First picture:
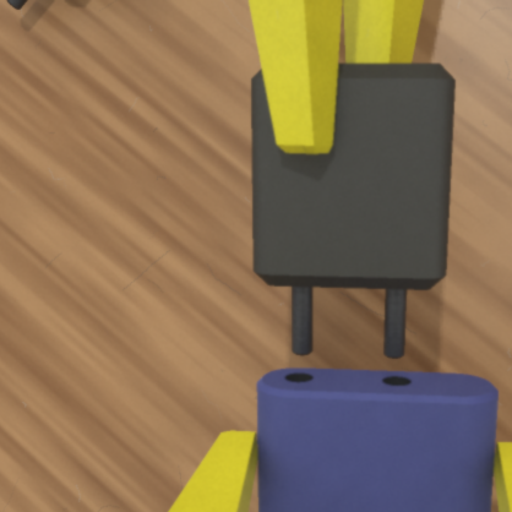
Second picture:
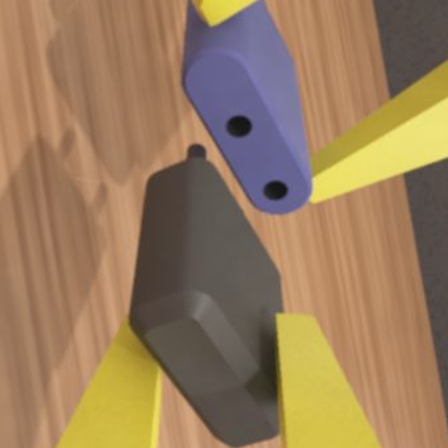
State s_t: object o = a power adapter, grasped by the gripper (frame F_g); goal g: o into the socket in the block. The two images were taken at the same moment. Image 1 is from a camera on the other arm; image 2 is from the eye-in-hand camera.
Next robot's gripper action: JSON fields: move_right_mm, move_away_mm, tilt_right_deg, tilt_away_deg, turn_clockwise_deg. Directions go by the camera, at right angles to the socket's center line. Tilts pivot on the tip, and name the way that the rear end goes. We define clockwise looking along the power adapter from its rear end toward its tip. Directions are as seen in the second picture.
{"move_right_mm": 9.3, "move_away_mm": -4.7, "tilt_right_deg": 0, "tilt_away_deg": 0, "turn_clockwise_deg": 0}

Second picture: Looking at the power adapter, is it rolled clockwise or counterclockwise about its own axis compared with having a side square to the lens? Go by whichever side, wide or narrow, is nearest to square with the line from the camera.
counterclockwise

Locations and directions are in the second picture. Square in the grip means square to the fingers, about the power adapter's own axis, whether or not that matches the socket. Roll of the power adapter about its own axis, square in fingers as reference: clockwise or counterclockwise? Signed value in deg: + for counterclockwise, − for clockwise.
26
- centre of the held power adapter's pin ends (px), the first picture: [347, 354]
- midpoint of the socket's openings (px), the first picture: [347, 379]
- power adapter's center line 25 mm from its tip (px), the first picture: [350, 234]
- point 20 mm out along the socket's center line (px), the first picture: [349, 278]
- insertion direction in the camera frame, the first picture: [-0.01, 0.97, 0.23]
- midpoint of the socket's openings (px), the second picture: [257, 159]
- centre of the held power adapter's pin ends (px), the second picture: [216, 182]
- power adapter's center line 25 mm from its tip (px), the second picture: [215, 256]
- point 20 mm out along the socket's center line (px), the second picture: [261, 215]
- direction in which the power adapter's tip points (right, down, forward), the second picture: [0.07, -0.58, 0.81]
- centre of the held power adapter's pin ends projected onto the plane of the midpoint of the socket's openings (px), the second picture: [216, 177]
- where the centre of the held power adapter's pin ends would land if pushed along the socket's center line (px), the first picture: [347, 362]

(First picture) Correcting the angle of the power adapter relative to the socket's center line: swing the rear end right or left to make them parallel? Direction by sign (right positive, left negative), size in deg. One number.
0
